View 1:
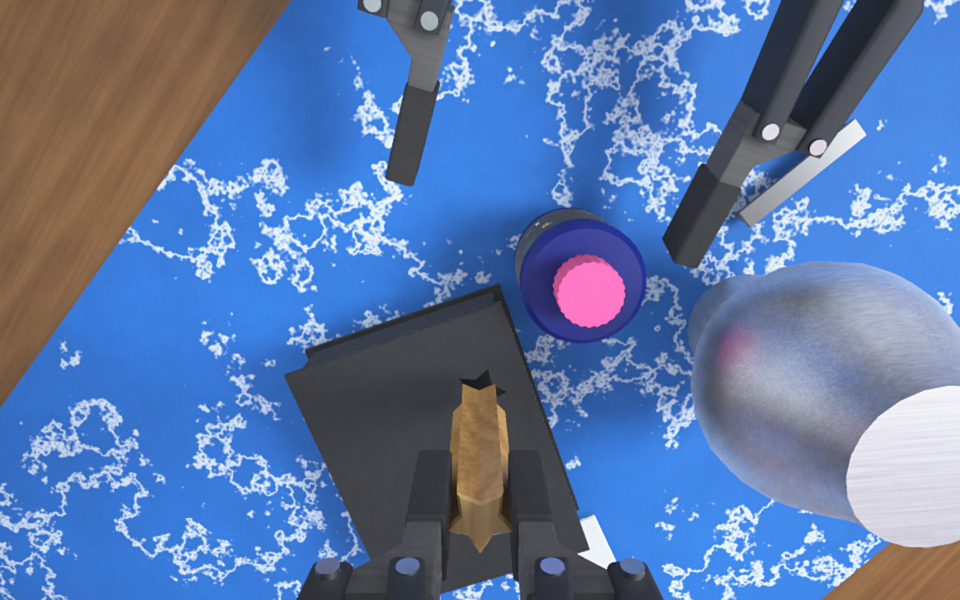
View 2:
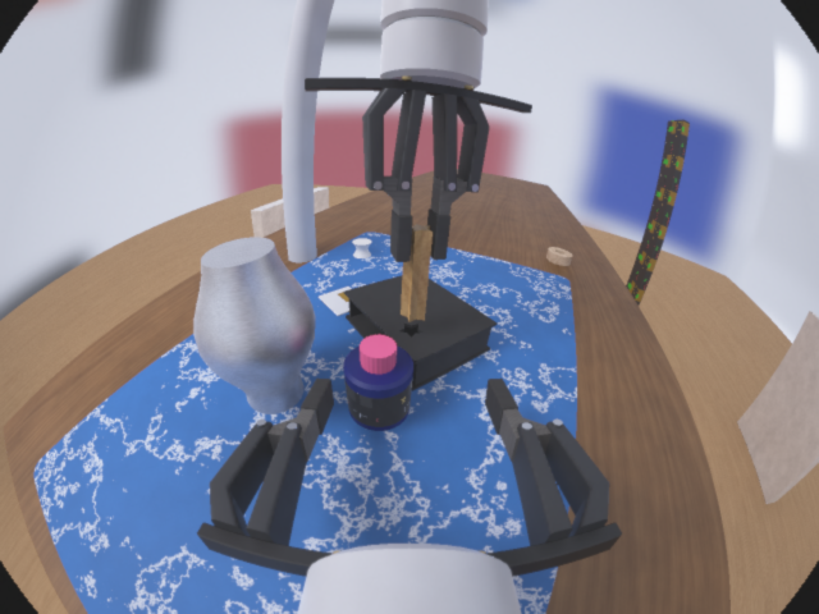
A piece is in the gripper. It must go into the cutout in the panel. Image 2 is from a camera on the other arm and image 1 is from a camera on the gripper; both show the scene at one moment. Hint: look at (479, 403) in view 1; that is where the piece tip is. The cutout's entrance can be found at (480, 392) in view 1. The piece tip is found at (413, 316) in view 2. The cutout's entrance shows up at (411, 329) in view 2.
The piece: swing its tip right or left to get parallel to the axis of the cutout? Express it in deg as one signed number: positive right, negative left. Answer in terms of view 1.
0.3
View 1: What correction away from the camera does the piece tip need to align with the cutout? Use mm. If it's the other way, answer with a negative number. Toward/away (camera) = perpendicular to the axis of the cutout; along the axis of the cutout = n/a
1.8
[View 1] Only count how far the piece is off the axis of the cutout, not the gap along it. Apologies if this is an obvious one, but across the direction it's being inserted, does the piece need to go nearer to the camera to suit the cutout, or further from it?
further
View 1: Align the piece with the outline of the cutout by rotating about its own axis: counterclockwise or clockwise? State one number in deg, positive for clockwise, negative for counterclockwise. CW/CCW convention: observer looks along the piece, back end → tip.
-19.5
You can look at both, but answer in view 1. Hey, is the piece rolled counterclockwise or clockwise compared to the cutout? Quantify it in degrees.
clockwise, 19.5°
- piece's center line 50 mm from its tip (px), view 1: (479, 485)
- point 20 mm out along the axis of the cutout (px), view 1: (480, 417)
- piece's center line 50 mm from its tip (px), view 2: (418, 250)
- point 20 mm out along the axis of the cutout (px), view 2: (413, 306)
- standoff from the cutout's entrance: 13.3 mm
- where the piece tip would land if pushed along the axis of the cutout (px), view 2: (412, 330)
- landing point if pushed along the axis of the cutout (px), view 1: (479, 387)
